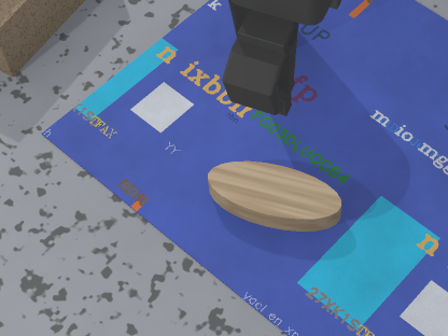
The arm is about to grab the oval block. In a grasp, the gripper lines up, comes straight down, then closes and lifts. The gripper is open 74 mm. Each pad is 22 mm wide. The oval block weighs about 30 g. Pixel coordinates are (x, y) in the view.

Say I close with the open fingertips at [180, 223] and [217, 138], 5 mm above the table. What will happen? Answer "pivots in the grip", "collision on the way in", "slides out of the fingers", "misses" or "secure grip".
slides out of the fingers
